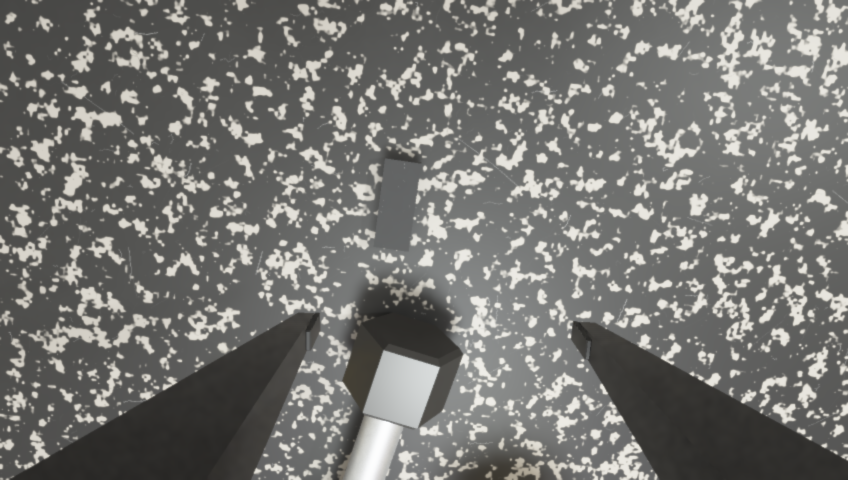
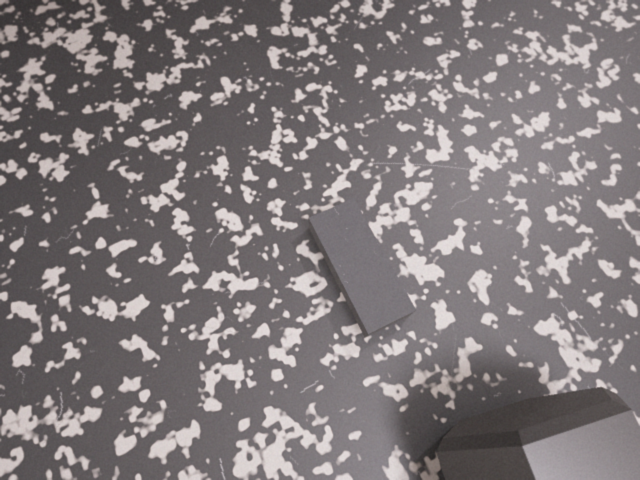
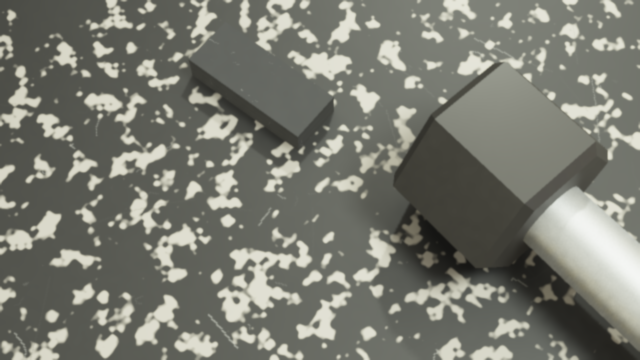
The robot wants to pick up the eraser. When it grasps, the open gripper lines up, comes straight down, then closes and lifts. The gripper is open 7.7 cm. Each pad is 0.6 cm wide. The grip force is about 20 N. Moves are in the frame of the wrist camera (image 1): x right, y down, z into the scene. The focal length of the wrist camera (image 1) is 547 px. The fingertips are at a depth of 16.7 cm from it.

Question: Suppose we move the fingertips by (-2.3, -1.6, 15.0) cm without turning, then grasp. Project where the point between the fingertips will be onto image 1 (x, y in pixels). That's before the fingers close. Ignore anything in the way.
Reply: (395, 258)

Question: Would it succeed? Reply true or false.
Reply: false

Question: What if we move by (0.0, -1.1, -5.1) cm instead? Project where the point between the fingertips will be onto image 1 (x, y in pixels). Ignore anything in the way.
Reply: (456, 310)

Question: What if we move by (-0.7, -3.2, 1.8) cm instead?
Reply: (422, 221)

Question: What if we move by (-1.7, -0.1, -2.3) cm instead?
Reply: (384, 337)
